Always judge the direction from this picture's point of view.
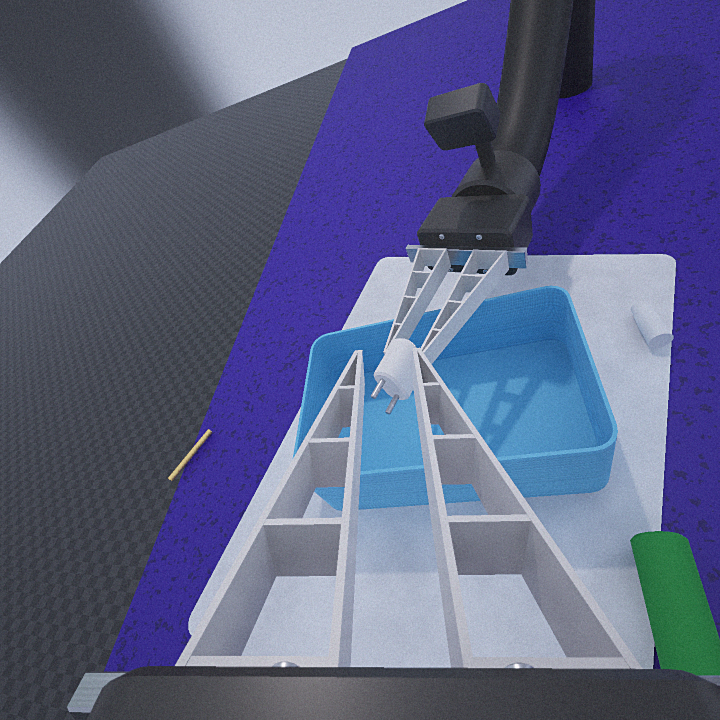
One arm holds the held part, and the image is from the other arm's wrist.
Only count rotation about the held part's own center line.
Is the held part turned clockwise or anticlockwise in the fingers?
Anticlockwise
